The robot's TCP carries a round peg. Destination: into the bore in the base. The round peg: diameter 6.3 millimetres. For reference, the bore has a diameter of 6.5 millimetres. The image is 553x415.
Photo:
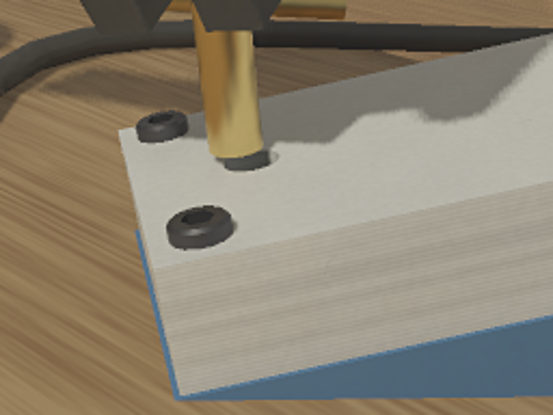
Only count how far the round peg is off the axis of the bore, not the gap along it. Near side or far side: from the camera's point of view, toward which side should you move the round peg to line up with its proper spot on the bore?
Near side

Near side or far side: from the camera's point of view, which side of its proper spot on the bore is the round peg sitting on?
Far side

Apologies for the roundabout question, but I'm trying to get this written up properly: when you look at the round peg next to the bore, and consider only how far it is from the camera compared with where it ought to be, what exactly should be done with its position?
Move it closer to the camera

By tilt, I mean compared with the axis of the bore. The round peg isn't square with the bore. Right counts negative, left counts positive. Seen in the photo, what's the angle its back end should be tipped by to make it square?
3°

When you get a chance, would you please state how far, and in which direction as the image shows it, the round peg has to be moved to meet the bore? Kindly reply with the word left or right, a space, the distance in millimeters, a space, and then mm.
right 1.5 mm
